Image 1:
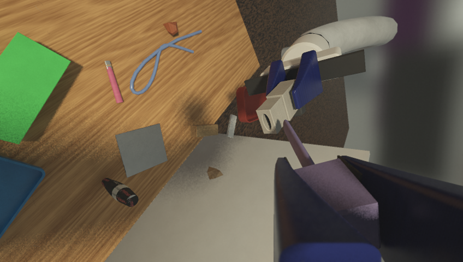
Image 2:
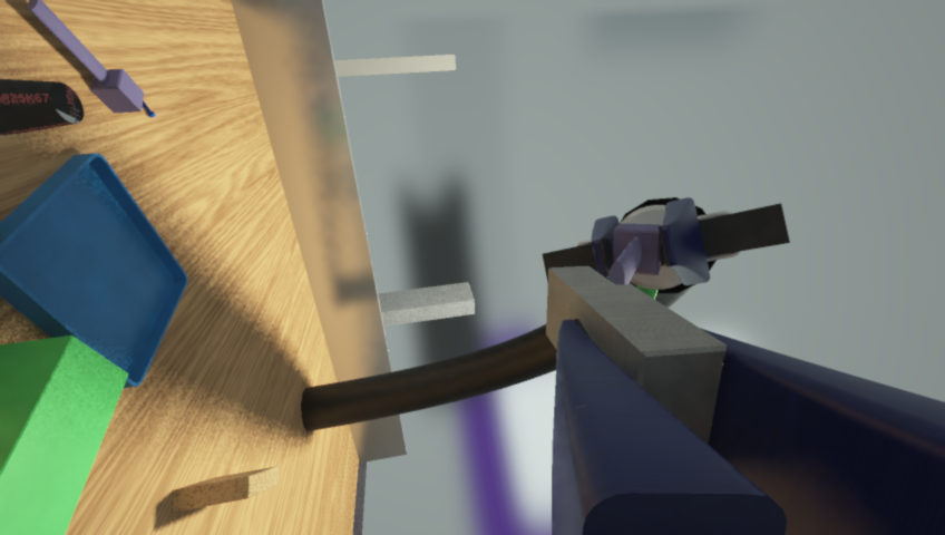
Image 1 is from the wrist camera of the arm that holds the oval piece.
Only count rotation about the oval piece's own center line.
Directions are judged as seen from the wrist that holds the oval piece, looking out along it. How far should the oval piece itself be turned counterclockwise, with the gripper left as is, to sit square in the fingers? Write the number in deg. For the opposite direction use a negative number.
-16
